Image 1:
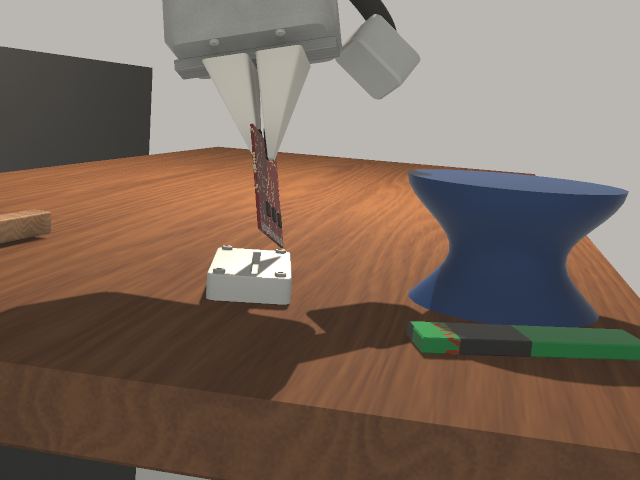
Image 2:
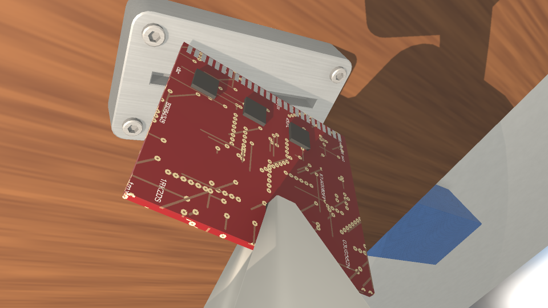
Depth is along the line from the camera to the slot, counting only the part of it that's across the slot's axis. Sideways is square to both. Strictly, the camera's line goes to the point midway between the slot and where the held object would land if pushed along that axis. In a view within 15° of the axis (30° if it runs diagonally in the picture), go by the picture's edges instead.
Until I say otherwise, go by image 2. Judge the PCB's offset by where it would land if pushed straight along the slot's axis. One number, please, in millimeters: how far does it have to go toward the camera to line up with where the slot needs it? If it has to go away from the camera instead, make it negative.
-4 mm
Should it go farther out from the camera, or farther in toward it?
Farther out from the camera, 4 mm.
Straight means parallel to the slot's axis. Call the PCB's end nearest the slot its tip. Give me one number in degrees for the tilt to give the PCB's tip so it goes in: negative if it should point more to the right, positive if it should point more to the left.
+20°
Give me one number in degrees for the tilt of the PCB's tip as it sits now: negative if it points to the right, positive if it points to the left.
-20°
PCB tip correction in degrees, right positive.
-20
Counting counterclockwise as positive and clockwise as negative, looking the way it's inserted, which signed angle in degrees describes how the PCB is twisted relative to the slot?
-11°
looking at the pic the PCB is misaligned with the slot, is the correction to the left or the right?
to the left
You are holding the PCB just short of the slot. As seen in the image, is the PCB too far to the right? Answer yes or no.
Yes
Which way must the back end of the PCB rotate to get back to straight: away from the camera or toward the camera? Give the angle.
Away from the camera, 11°
